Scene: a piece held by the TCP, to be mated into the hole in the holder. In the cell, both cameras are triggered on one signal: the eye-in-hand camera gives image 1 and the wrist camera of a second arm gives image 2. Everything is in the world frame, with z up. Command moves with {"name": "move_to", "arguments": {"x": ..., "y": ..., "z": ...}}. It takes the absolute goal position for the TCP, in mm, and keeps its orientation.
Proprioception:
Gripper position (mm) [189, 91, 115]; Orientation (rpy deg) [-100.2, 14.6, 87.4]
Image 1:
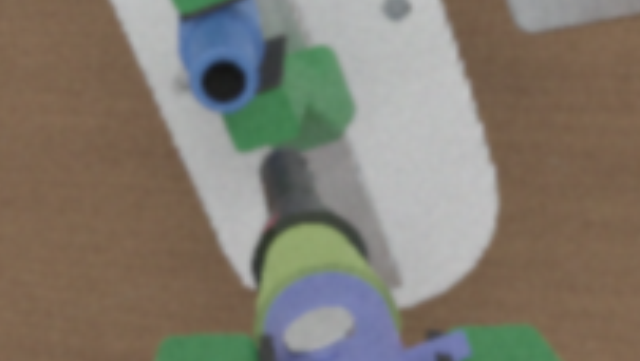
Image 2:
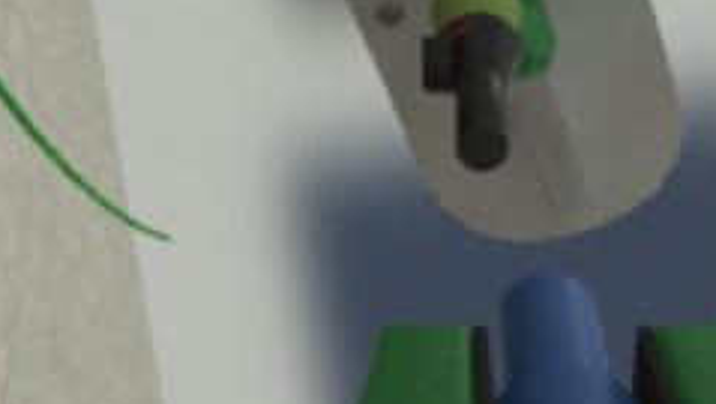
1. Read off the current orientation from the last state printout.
[-100.2, 14.6, 87.4]
